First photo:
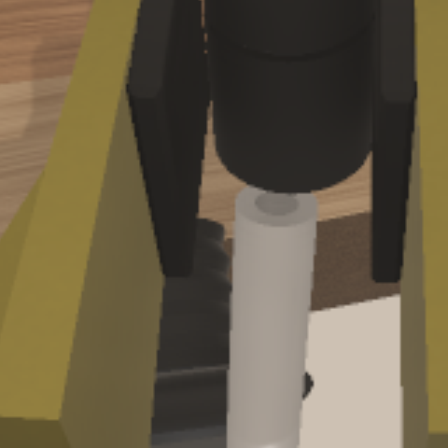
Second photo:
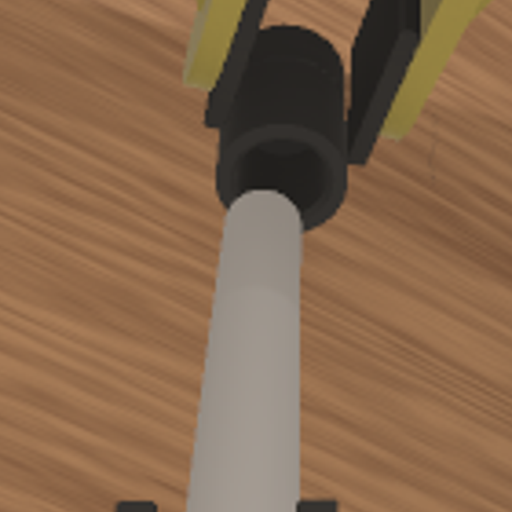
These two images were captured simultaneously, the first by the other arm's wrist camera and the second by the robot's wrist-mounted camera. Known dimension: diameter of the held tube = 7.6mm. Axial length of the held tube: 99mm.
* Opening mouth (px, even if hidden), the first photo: [293, 136]
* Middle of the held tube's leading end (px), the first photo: [276, 203]
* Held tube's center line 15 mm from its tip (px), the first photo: [269, 330]
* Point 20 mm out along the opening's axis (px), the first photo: [297, 283]
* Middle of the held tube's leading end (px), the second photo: [262, 226]
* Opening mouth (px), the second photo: [281, 181]
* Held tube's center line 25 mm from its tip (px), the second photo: [255, 318]
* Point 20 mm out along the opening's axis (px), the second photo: [278, 291]
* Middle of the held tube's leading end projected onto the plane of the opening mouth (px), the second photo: [264, 179]
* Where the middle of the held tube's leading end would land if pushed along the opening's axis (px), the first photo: [273, 133]
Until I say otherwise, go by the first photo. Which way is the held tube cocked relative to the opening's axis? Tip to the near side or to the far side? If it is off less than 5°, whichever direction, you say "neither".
Far side
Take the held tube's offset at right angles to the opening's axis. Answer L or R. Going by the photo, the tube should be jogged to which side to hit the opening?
R
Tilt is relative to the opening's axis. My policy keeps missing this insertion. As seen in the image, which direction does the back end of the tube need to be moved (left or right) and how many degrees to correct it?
Right, 5.0 degrees
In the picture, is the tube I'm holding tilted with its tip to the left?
No
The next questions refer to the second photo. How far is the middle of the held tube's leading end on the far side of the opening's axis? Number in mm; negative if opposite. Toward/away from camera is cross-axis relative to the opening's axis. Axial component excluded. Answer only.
-0.1
